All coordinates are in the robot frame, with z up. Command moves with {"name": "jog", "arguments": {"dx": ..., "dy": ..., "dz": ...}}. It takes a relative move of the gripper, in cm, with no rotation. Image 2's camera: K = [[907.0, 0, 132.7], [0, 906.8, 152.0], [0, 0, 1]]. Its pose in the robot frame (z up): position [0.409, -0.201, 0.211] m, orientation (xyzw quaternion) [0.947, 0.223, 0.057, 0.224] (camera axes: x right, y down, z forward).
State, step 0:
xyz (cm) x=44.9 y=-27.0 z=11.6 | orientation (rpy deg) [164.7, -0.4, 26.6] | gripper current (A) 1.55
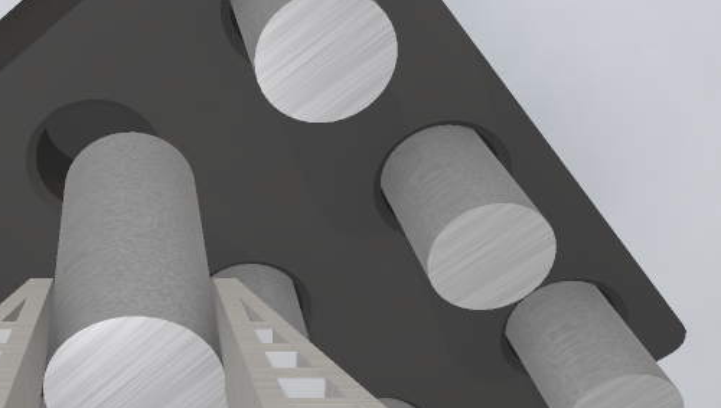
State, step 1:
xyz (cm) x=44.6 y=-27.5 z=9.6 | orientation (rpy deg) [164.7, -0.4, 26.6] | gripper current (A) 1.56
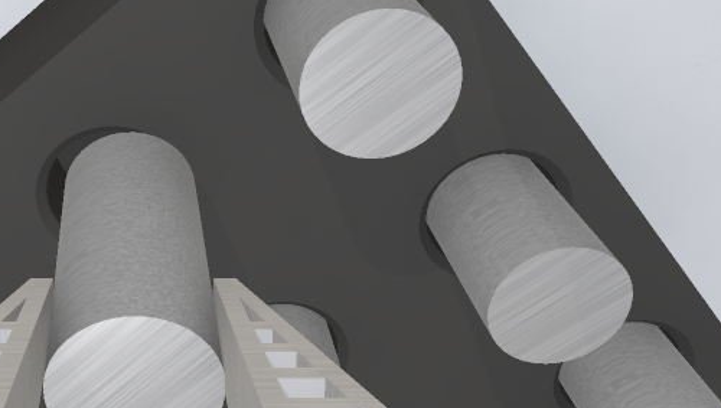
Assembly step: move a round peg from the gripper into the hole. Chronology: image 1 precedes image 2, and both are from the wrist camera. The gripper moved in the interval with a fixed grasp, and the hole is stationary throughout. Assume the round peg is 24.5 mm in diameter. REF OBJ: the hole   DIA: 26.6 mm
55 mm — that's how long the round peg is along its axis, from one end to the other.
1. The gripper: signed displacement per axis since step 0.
x=-0.3 y=-0.5 z=-2.0
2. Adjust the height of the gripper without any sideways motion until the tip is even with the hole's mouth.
{"name": "jog", "arguments": {"dx": 0.0, "dy": 0.0, "dz": -0.8}}
